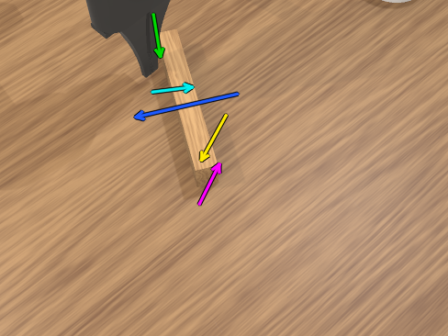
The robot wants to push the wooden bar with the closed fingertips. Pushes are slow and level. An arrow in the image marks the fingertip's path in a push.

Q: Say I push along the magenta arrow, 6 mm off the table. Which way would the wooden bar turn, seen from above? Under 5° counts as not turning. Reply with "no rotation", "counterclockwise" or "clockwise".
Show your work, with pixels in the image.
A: The push goes from (199, 204) to (219, 164).
In the image, it goes mostly up.
The center of mass is at (186, 104). Projected to the push's height, it's at (187, 110).
The push's line passes right of the center of mass.
Pushing up, right of the center of mass, turns it counterclockwise.
Answer: counterclockwise
